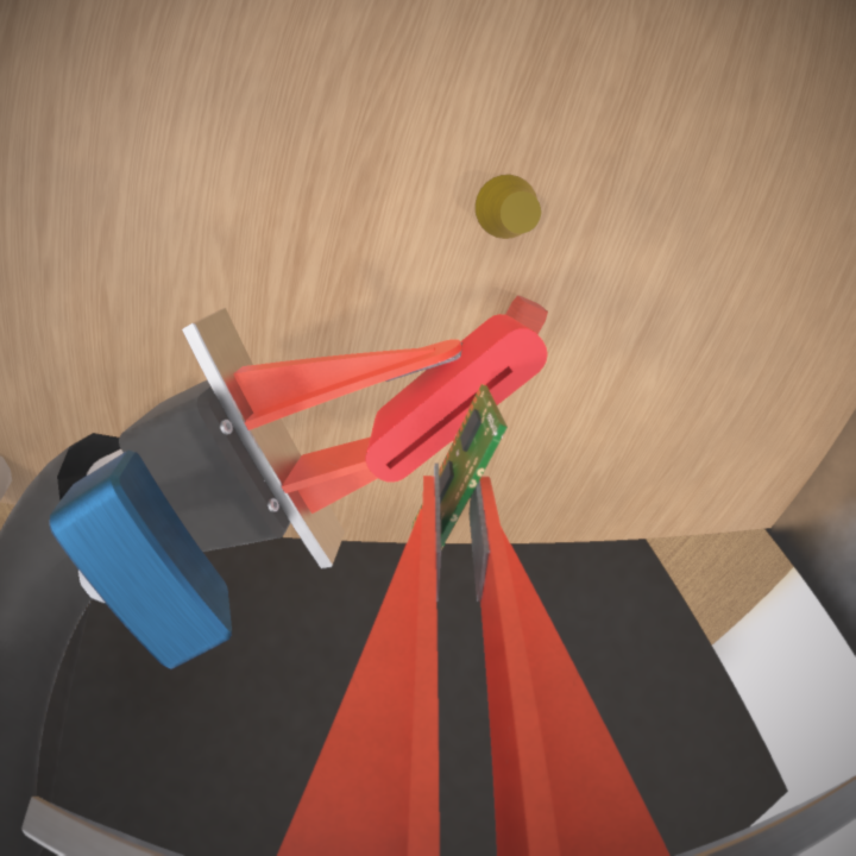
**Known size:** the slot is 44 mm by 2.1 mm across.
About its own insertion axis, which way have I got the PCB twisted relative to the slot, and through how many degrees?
Counterclockwise, through 26 degrees.
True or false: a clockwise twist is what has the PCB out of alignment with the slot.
False
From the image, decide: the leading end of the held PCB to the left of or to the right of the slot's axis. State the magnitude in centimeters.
0.2 cm left
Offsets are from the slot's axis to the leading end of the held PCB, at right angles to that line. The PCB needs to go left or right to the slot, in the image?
Right
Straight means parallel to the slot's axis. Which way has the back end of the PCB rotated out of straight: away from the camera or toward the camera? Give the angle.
Toward the camera, 2°
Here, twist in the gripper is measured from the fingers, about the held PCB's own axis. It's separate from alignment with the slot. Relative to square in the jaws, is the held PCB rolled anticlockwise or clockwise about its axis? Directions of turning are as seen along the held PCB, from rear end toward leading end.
Clockwise
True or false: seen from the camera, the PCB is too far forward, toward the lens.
False
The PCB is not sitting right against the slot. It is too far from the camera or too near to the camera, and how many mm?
Too far from the camera, by 8 mm.
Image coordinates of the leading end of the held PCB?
[447, 458]
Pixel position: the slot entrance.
[447, 419]
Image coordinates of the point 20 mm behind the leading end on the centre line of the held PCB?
[451, 495]
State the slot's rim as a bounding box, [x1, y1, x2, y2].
[385, 365, 513, 469]
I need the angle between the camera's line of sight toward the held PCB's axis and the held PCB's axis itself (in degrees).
24
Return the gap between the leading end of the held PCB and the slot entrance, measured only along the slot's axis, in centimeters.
0.8
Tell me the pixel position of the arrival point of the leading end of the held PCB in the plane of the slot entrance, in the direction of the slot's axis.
[445, 445]
